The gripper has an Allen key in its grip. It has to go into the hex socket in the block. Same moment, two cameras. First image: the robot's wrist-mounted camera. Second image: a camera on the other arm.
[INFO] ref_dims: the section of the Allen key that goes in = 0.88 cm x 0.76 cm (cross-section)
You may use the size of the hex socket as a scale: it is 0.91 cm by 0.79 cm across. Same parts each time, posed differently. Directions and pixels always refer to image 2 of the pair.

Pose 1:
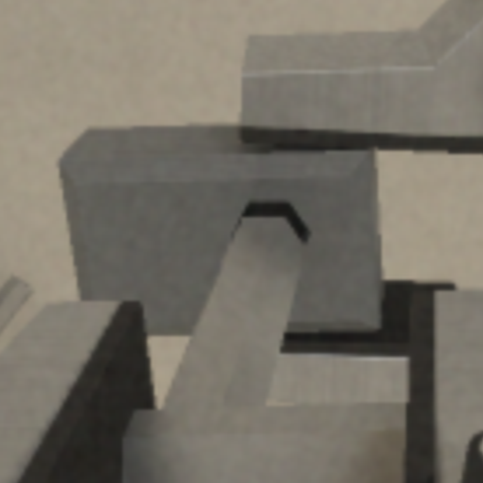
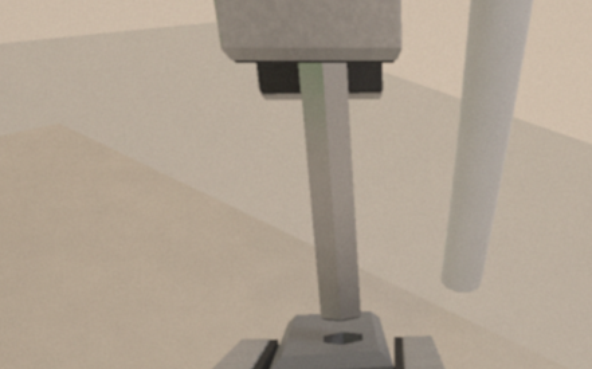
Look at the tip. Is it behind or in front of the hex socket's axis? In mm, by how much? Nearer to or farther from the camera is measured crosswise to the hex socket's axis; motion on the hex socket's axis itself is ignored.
0.0 mm
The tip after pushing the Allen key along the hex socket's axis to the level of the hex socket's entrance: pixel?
(342, 338)
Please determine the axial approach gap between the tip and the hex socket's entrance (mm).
4.3

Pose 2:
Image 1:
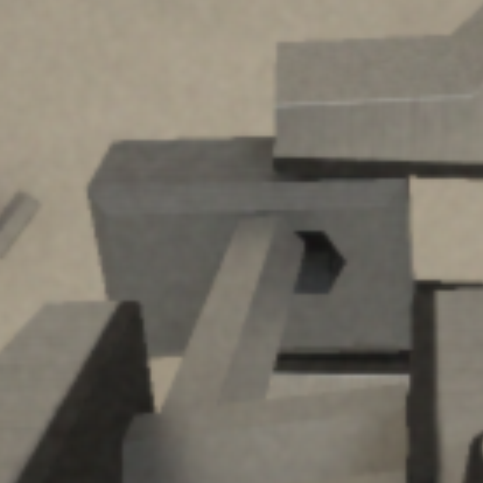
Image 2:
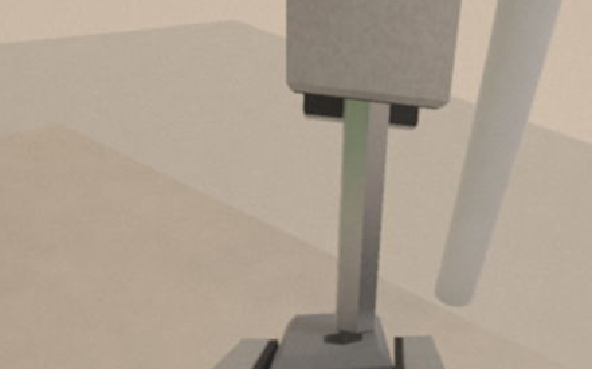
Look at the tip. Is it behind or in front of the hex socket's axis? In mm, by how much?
4.0 mm behind
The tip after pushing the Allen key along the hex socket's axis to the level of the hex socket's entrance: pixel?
(354, 331)
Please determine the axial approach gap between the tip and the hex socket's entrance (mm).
0.5

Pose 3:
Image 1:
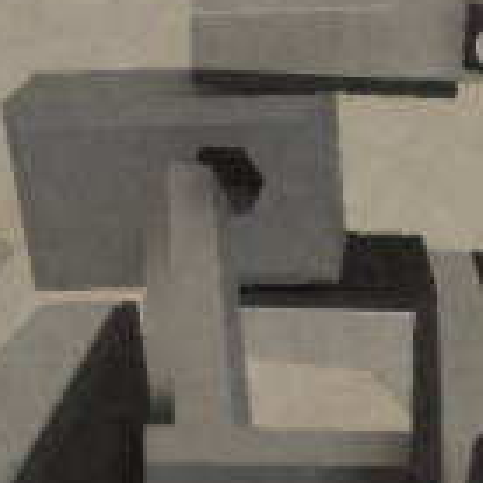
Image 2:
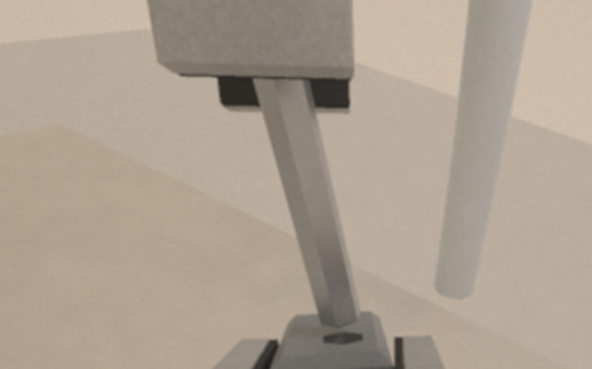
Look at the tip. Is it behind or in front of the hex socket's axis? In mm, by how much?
3.7 mm behind
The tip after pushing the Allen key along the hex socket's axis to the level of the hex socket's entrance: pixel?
(342, 332)
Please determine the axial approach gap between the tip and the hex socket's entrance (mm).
2.9

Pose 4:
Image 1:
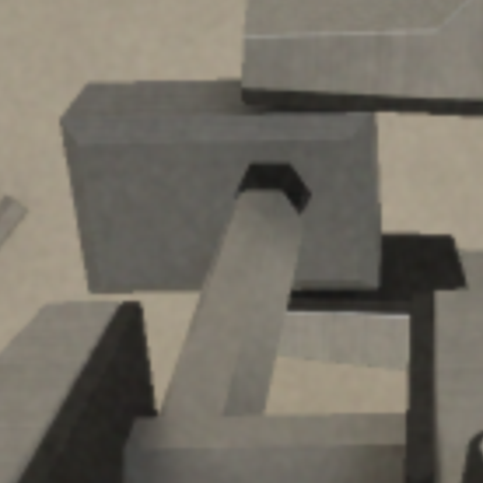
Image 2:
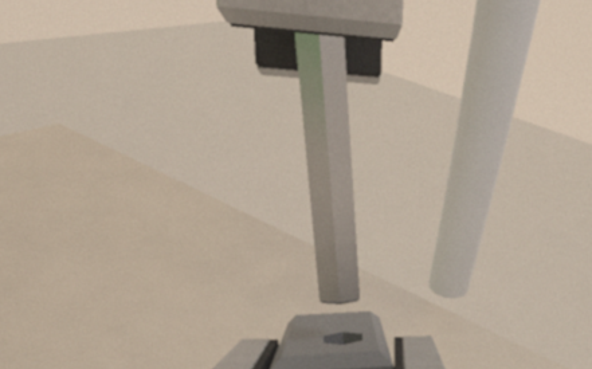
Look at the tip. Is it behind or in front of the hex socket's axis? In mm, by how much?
0.0 mm
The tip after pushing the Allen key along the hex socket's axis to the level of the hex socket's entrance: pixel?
(342, 338)
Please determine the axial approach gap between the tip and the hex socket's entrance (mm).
7.6

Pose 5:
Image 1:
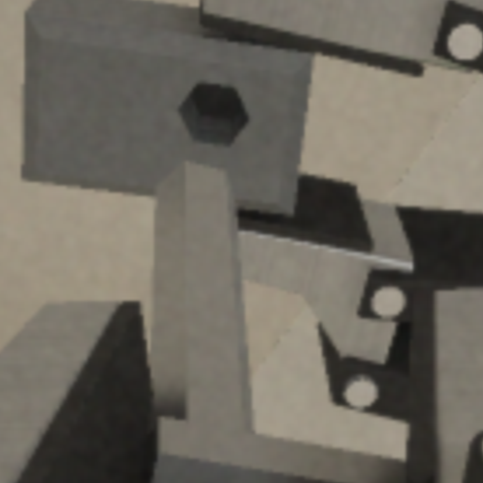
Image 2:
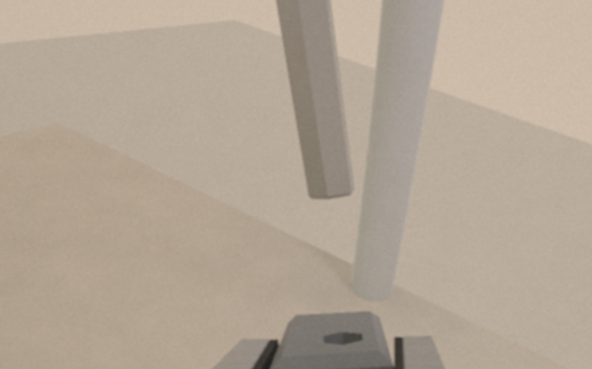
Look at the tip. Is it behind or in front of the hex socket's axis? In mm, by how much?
0.0 mm
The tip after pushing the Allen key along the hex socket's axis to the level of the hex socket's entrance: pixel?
(342, 338)
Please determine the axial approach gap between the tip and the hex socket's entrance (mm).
26.5

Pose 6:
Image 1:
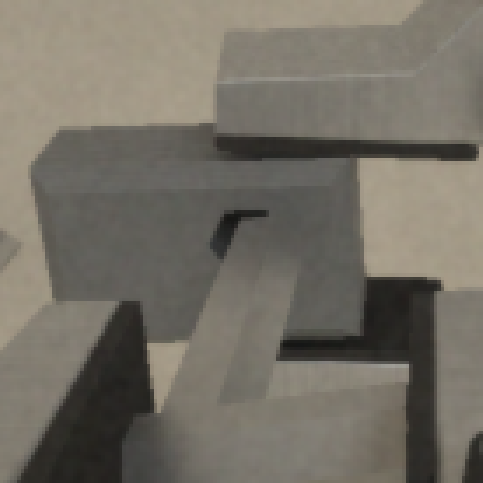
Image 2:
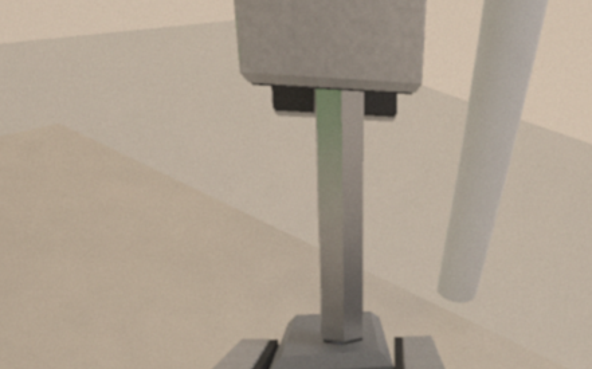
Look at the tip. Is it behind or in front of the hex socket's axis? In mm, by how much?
2.1 mm in front
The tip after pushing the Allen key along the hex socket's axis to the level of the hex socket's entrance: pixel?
(341, 341)
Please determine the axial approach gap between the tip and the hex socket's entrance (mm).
0.9
